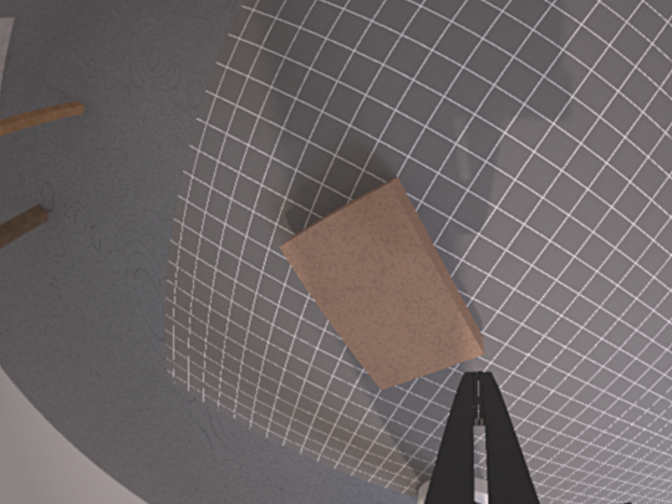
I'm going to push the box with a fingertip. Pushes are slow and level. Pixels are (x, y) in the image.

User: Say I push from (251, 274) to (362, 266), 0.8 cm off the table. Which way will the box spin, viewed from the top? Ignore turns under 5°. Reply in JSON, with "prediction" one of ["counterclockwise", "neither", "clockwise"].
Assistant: {"prediction": "clockwise"}
